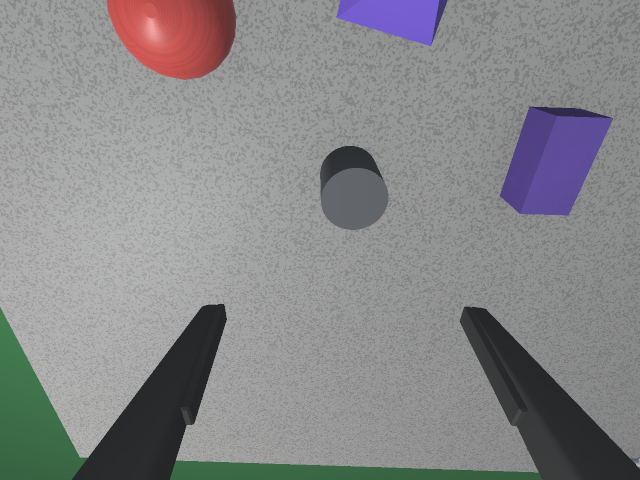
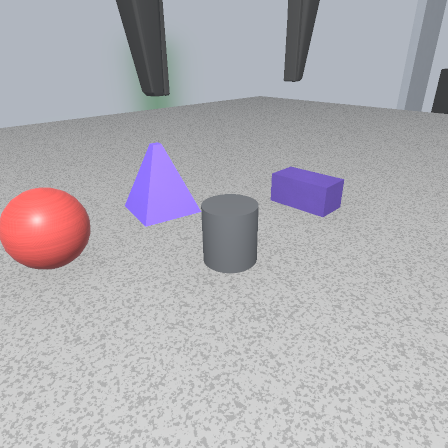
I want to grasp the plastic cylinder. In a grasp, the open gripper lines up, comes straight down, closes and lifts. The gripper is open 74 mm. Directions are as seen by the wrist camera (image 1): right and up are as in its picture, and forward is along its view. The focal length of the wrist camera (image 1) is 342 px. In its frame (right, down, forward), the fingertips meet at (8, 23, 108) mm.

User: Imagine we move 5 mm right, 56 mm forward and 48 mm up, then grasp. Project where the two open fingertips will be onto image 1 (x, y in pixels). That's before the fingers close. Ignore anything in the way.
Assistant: (267, 185) and (422, 188)

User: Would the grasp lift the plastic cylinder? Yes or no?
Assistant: Yes

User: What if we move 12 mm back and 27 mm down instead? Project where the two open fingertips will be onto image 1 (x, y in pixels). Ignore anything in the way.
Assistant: (213, 419) and (479, 420)

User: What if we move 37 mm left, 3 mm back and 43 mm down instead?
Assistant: (102, 452) and (345, 453)

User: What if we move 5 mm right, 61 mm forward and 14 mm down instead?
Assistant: (270, 314) and (420, 315)

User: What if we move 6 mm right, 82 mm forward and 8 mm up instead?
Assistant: (278, 266) and (411, 268)

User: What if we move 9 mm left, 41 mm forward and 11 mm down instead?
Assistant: (232, 317) and (402, 319)

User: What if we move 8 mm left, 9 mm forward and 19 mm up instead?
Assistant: (209, 250) and (426, 253)

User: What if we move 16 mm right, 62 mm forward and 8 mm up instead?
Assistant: (293, 269) and (442, 271)

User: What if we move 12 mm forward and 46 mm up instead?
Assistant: (235, 173) and (446, 176)
